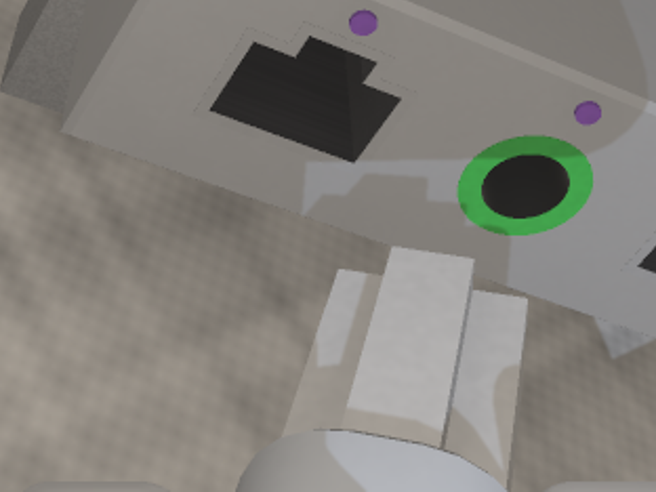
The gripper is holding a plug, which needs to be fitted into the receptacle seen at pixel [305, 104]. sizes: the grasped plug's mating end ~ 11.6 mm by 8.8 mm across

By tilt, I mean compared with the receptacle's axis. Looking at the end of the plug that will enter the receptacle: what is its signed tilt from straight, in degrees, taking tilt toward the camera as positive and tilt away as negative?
-13°

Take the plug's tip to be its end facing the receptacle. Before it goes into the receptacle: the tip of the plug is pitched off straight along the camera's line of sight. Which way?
Away from the lens

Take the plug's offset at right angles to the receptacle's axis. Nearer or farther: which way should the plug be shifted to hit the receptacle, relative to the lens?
Nearer

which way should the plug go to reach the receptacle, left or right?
left

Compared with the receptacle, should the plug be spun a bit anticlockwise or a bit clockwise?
clockwise

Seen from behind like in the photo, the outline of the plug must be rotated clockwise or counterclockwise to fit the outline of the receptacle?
clockwise

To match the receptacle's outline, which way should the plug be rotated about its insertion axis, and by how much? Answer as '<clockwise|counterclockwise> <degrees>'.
clockwise 29

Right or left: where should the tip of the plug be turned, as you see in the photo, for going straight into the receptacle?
left

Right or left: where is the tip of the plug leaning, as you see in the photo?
right
